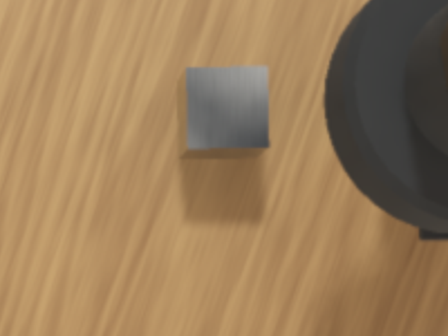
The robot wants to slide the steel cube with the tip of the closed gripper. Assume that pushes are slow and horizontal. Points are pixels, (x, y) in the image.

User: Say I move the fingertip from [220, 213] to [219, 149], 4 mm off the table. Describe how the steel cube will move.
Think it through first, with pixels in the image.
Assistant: In the image, it goes mostly up.
The center of mass is at [222, 113]. Projected to the push's height, it's at [218, 118].
The push's line passes through the center of mass.
Pushing up, through the center of mass, slides it with almost no turn.
Answer: It slides along with almost no turn.
